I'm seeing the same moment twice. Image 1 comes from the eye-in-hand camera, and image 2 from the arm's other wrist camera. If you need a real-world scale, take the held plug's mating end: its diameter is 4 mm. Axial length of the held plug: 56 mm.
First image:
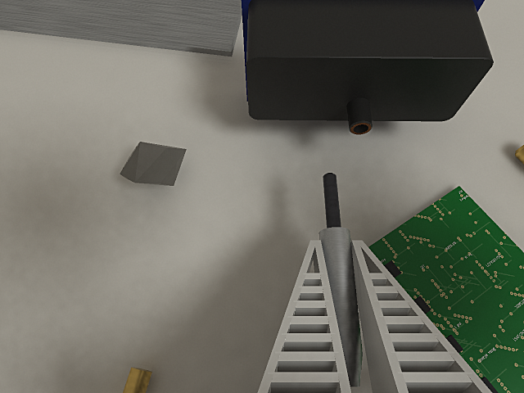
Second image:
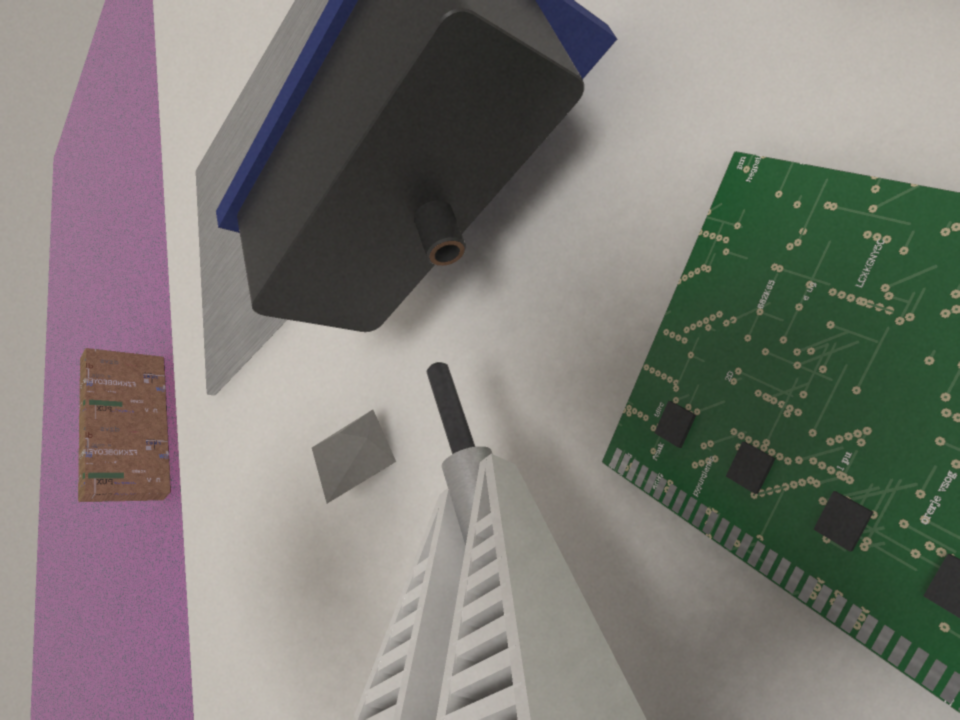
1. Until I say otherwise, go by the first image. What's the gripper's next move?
Shift the held plug 11 mm right and 3 mm farther from the camera. Then guide it straight in.
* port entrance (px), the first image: (360, 128)
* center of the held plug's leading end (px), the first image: (329, 174)
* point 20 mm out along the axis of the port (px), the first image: (367, 185)
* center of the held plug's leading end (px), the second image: (436, 366)
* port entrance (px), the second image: (447, 253)
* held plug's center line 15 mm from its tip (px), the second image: (461, 442)
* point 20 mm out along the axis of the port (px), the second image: (480, 346)
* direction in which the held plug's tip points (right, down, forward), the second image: [-0.30, -0.82, 0.49]
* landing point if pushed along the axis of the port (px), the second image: (412, 291)
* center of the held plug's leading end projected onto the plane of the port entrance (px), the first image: (325, 128)
